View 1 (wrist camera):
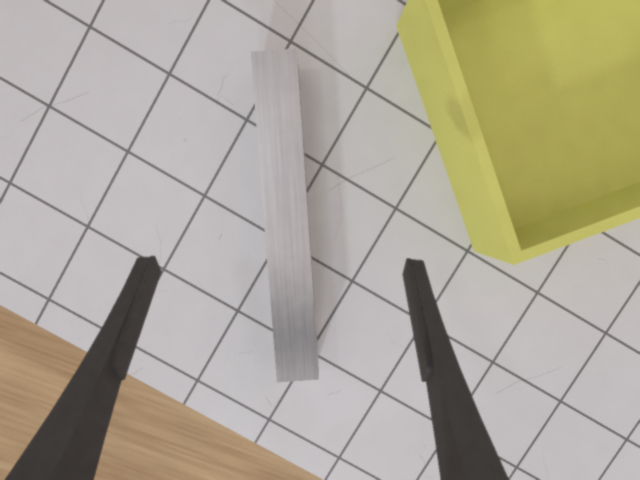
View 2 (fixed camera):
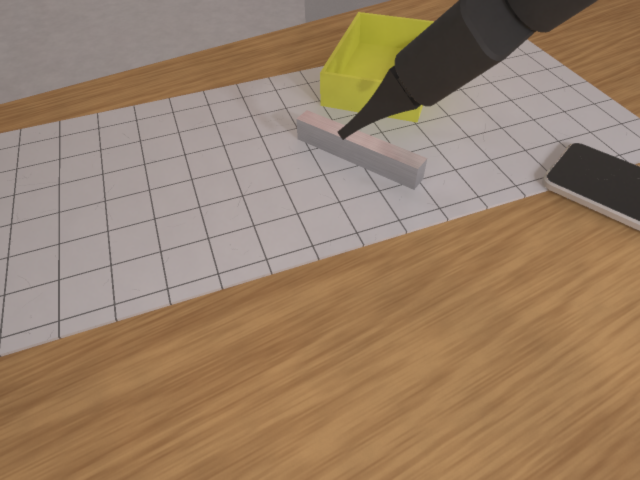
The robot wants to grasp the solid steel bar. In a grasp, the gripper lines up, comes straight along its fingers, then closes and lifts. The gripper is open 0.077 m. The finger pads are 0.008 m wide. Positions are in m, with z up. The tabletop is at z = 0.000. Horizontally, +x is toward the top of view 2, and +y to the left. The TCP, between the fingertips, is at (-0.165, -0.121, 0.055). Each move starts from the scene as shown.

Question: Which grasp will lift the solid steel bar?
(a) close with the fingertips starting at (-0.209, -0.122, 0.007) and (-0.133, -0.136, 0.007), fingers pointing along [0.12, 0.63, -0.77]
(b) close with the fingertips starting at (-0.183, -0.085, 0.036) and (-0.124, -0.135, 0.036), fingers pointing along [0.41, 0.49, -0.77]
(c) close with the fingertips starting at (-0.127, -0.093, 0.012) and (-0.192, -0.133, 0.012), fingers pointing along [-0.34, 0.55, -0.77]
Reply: (a)
